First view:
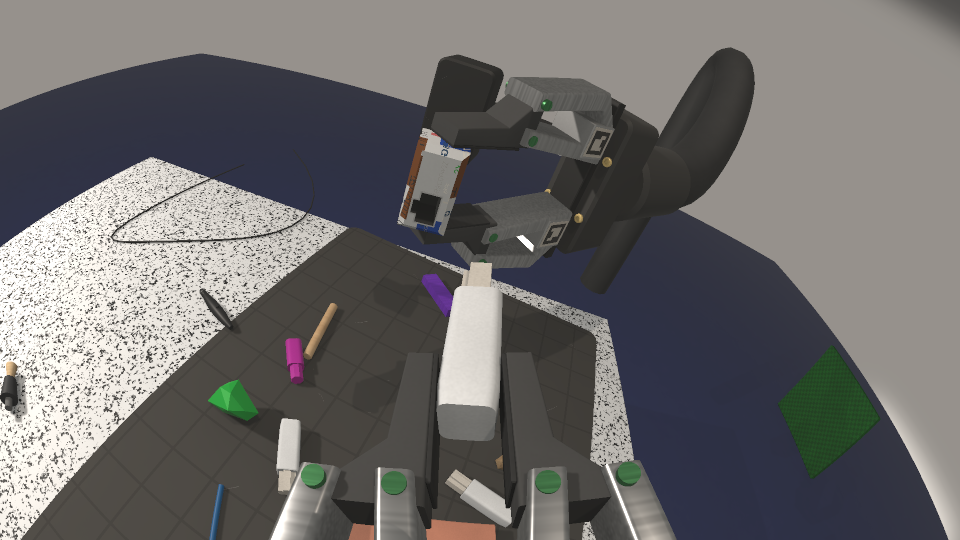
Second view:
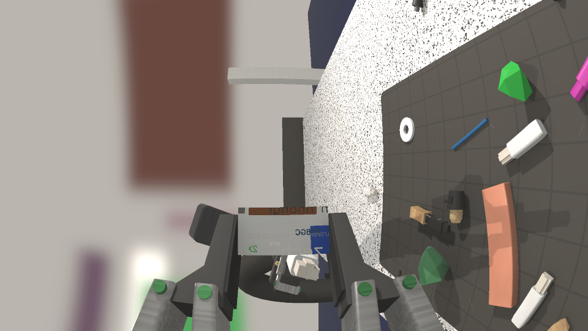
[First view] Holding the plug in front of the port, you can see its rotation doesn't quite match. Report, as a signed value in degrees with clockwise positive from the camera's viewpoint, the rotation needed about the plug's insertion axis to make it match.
+17 degrees
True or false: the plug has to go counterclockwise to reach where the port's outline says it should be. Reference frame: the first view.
False.
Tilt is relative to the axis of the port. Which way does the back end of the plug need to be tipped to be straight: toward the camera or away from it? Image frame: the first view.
The back end needs to be tipped away from the camera.
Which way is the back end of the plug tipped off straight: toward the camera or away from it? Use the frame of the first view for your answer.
The back end is tipped toward the camera.
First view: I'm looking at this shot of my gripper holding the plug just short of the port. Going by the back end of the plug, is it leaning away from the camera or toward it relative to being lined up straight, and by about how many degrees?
Toward the camera, 4°
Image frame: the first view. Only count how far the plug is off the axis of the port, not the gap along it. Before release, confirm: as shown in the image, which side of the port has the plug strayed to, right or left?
Right
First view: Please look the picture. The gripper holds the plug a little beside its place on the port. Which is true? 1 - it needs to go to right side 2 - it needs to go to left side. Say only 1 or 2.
2
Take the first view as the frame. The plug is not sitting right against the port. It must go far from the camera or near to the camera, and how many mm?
Near to the camera, by 10.6 mm.
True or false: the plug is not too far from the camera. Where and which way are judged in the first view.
False
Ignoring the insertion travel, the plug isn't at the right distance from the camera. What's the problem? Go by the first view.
It's too far from the camera.
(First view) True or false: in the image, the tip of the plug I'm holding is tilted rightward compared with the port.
True
